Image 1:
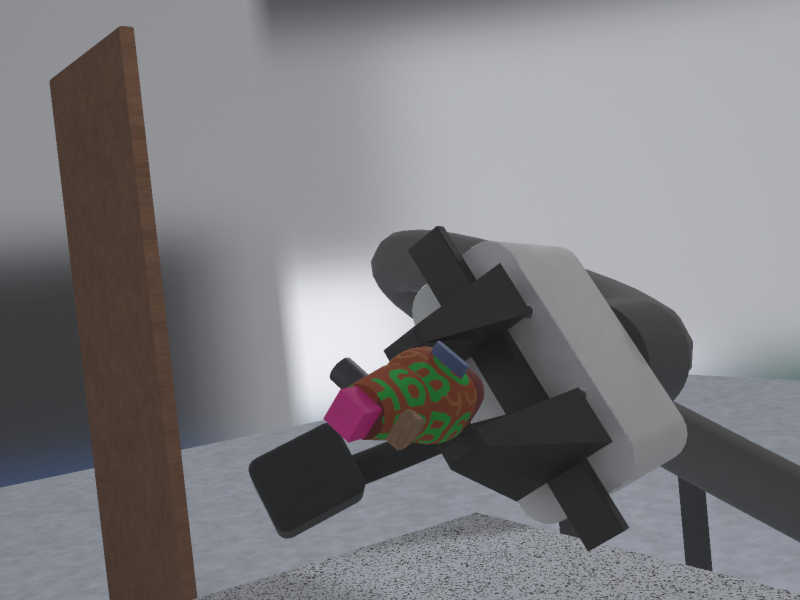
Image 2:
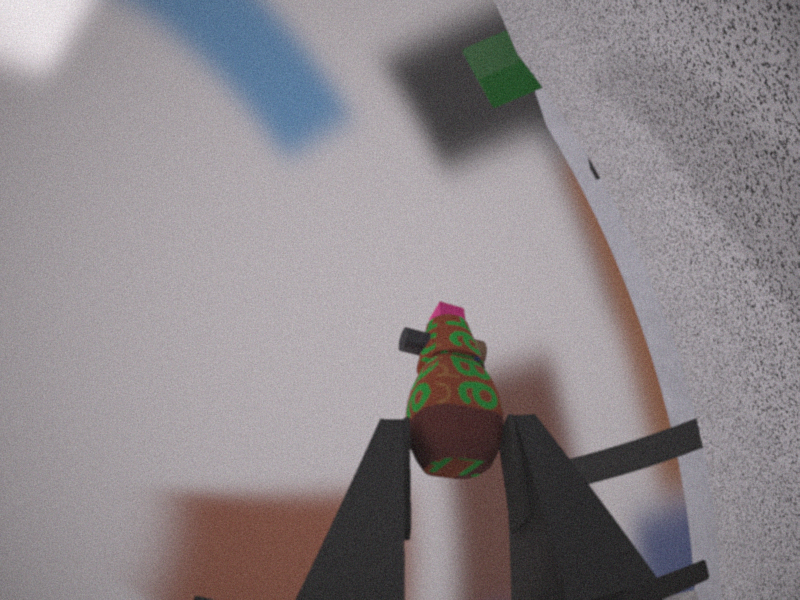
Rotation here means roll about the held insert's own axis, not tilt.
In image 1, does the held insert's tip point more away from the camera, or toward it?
Toward

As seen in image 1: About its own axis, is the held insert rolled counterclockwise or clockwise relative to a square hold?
Counterclockwise

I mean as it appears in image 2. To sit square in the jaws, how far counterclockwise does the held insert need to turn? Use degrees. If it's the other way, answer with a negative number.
+19.9

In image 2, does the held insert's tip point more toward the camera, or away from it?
Away

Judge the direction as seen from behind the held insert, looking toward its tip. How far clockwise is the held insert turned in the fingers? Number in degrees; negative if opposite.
+19.9
